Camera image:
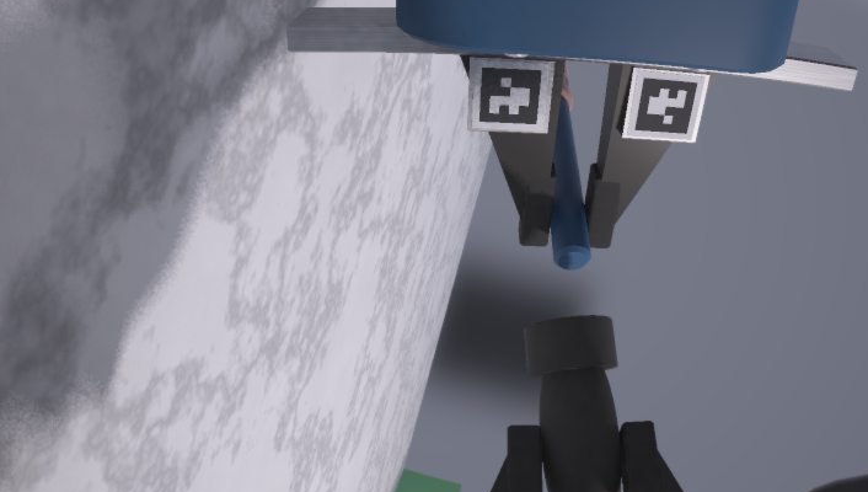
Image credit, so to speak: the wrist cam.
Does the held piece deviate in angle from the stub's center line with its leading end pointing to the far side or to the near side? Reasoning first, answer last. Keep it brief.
If it were straight, the held piece would be seen about 59° from end-on
It's seen about 80° from end-on
Its rear end leans 80 - 59 = 21° to the far side, so its leading end points to the near side
Answer: near side
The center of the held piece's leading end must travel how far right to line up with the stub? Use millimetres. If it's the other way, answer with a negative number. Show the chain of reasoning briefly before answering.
Leading end at (568, 324), stub at (572, 261)
Gap along the axis ≈ 14.0 mm
Pushed straight on, it lands at (563, 274)
Its miss has a component of 10.5 px left
Scale that way ≈ 4.31 px/mm
Offset = 10.5 / 4.31 = 2.4 mm
Answer: 2.4
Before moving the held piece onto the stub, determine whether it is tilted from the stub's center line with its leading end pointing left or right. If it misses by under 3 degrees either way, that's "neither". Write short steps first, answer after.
Leading end at (568, 324)
30 mm back along its center line: (581, 459)
If it were straight, that would be at (578, 452)
The difference has a component of 2.7 px right
At about 4.91 px/mm, that's 2.7 / 4.91 = 0.5 mm
Its rear end leans asin(0.5 / 30) = 1° that way, so its leading end points left
Answer: neither
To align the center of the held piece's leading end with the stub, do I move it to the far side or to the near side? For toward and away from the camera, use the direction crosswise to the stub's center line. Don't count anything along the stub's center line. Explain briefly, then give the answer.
Leading end at (568, 324), stub at (572, 261)
Gap along the axis ≈ 14.0 mm
Pushed straight on, it lands at (563, 274)
Its miss has a component of 11.8 px to the far side
Scale that way ≈ 2.59 px/mm
Offset = 11.8 / 2.59 = 4.6 mm
Answer: near side
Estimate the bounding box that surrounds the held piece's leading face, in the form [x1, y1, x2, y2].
[523, 314, 611, 332]
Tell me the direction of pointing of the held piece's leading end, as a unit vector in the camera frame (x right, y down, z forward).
[-0.08, -0.92, 0.38]
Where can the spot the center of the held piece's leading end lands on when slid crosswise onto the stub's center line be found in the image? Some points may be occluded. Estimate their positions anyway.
(578, 312)
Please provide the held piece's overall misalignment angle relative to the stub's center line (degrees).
22 degrees
